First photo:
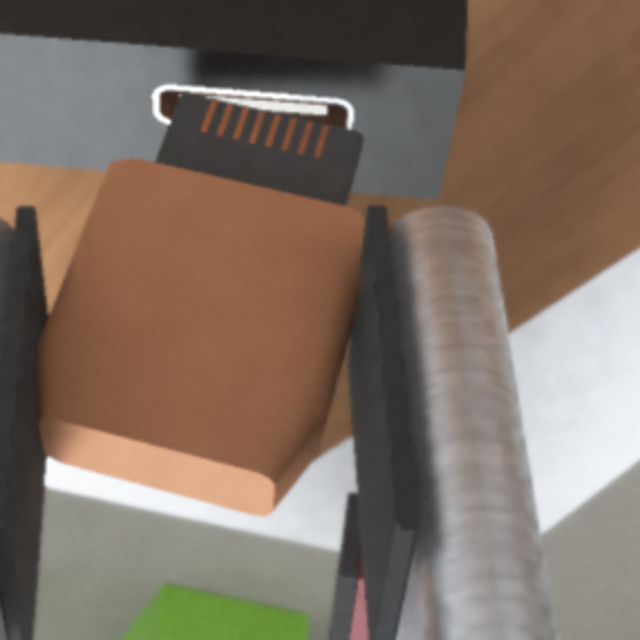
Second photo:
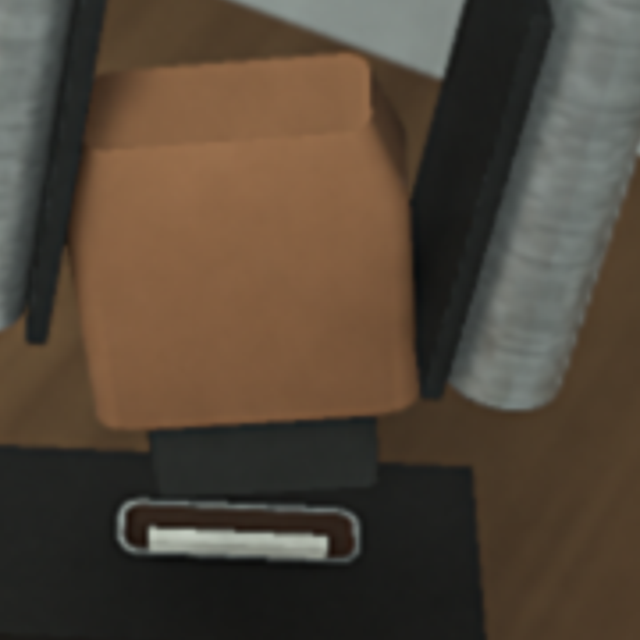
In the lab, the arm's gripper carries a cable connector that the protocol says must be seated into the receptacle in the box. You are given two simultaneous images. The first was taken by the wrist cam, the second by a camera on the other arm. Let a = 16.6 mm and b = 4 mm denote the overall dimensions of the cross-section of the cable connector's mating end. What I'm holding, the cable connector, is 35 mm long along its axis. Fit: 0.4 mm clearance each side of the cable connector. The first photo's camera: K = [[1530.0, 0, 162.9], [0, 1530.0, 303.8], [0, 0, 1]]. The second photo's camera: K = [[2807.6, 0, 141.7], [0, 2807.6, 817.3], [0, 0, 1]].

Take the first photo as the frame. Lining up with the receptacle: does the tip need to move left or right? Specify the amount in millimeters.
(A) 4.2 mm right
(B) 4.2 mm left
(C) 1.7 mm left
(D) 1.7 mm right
C

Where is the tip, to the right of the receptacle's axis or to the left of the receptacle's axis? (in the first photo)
Right

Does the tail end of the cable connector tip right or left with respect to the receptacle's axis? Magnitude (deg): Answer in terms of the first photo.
Left, 9°

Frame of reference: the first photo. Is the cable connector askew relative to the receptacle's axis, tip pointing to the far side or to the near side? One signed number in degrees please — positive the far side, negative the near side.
0

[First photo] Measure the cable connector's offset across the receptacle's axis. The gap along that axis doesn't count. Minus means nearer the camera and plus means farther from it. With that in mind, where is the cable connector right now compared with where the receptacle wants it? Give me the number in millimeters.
-2.8 mm
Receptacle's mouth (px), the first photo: (252, 111)
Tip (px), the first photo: (270, 123)
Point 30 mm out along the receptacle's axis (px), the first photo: (215, 404)
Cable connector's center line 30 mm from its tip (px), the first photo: (172, 417)
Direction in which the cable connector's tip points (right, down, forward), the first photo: [0.29, -0.82, 0.49]
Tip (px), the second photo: (267, 475)
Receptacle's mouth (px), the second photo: (239, 531)
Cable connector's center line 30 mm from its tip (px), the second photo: (232, 157)
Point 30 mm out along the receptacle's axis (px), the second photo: (275, 221)
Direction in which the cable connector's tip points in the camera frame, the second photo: [0.11, 0.60, 0.79]
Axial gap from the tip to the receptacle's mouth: 3.3 mm
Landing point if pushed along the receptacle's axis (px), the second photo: (263, 506)
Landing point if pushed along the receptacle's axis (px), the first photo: (274, 94)

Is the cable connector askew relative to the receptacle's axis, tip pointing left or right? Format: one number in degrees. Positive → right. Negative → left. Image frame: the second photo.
+9

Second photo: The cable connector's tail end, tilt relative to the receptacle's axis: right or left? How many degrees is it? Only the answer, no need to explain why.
Left, 9°

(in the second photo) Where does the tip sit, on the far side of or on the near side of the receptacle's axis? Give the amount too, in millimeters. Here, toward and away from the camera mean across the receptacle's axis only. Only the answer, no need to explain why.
Far side, 2.9 mm

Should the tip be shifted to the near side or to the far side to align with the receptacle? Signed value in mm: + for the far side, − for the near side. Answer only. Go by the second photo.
-2.9
